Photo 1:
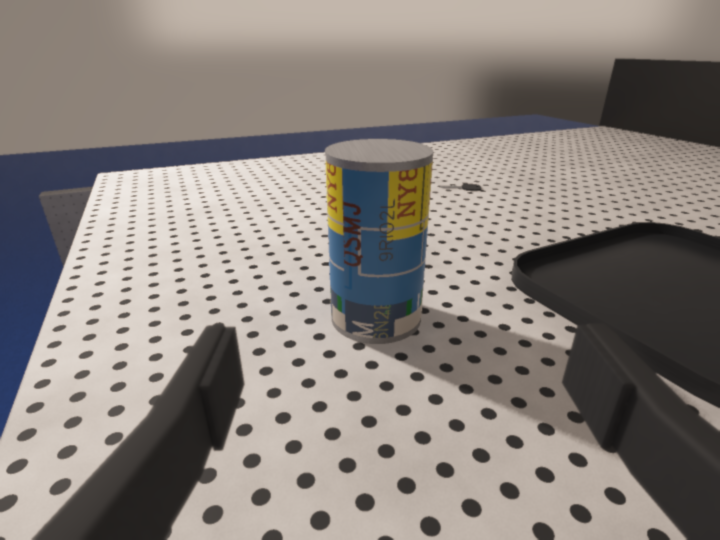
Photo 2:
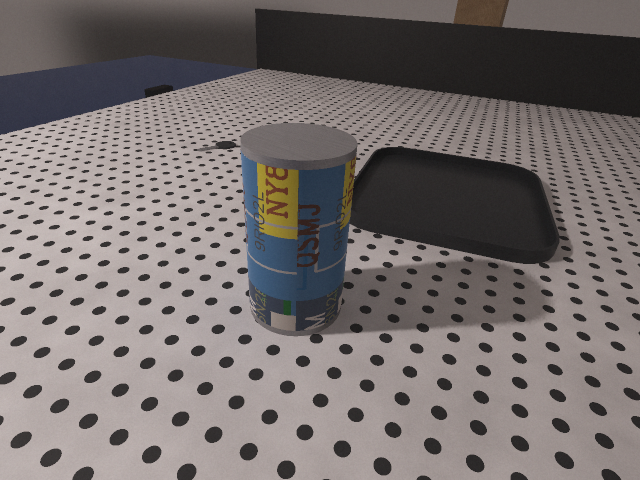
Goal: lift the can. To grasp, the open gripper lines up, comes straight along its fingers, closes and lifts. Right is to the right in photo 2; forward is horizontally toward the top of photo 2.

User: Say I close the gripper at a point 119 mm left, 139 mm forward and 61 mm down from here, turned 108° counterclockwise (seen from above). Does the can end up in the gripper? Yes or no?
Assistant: No
